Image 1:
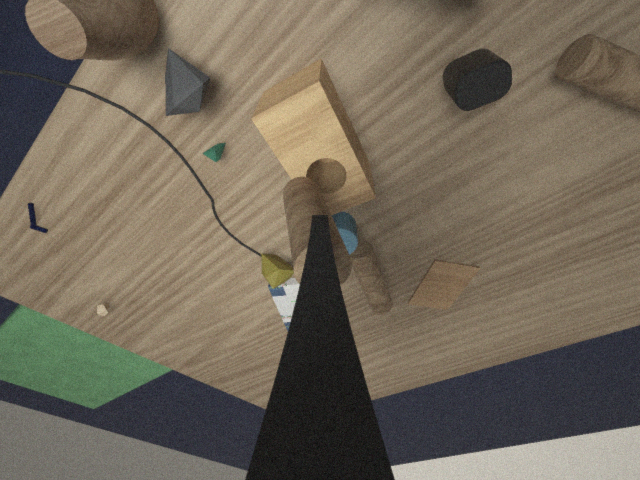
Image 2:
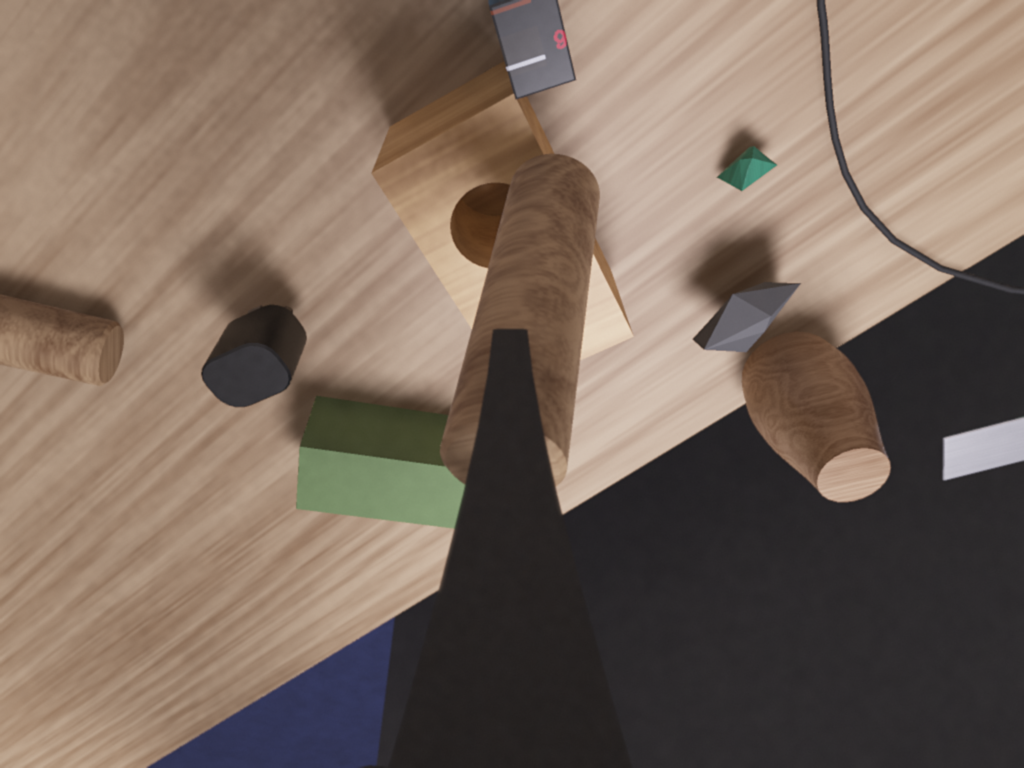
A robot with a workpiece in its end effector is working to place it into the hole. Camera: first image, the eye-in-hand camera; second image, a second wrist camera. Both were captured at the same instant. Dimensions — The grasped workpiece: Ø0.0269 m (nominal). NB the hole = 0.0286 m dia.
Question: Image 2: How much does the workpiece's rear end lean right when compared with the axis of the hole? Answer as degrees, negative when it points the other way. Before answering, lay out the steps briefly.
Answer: Tip at (555, 191)
50 mm back along its center line: (533, 304)
If it were straight, that would be at (572, 264)
The difference has a component of 42.9 px left
At about 4.06 px/mm, that's 42.9 / 4.06 = 10.6 mm
Its rear end leans asin(10.6 / 50) = 12° that way, so its tip points right
So: -12
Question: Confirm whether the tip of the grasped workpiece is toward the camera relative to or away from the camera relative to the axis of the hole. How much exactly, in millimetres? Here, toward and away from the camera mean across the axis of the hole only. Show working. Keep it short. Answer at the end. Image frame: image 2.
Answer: Image 2: tip at (555, 191), hole at (495, 227)
Image 1: tip at (301, 194), hole at (326, 176)
Let g be the gap along the axis, d the offset away from image 2's camera, and s the offset to the right in image 2
s ≈ 19.3 mm
In image 2 it looks -9.8 mm out along the axis: 0.38 g + 0.92 d - 0.1 s = -9.8
In image 1 it looks 12.9 mm out along the axis: 0.52 g - 0.85 d + 0.12 s = 12.9
Solving: g = 3.8 mm, d = -10.1 mm
So: toward, 10.1 mm
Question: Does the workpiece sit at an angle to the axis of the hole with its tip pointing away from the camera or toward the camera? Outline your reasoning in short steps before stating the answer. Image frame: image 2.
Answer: Tip at (555, 191)
50 mm back along its center line: (533, 304)
If it were straight, that would be at (572, 264)
The difference has a component of 39.5 px away from the camera
At about 3.63 px/mm, that's 39.5 / 3.63 = 10.9 mm
Its rear end leans asin(10.9 / 50) = 13° that way, so its tip points toward the camera
So: toward
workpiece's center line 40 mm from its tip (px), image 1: (307, 216)
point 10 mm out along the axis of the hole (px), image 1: (326, 184)
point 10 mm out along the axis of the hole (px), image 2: (496, 240)
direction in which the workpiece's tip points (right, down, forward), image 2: [0.15, -0.75, 0.65]
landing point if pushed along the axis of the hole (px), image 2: (554, 187)
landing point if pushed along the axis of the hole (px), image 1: (301, 191)
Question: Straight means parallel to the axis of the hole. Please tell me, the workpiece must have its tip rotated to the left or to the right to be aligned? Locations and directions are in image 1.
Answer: To the right.
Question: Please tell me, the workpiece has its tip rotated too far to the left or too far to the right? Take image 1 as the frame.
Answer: Too far to the left.
